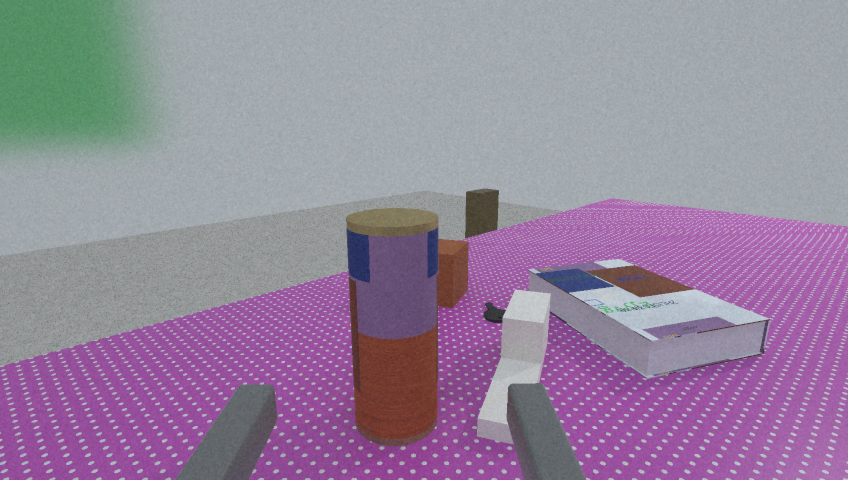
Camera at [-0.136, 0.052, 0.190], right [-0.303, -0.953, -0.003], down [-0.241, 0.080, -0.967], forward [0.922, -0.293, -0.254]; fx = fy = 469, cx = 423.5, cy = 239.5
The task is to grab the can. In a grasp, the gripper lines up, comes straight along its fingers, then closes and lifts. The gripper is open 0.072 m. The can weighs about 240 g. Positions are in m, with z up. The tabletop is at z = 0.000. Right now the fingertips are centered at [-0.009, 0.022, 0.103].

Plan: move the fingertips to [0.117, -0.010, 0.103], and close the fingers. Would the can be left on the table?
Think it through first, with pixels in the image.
Open fingertips: [332, 270] and [455, 270]
Their height above the table: 0.103 m
Way in: clear.
The fingers overlap it by 0.021 m from their tips.
Width at the pads: 0.050 m
Once gripped, the pads press on it about 15° from head-on.
Weight: about 240 g
Center of mass: [394, 323]
The pads can hold that.
Answer: No

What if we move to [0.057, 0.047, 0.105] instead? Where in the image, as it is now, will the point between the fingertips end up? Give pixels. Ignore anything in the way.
[298, 321]

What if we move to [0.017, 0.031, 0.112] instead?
[350, 344]
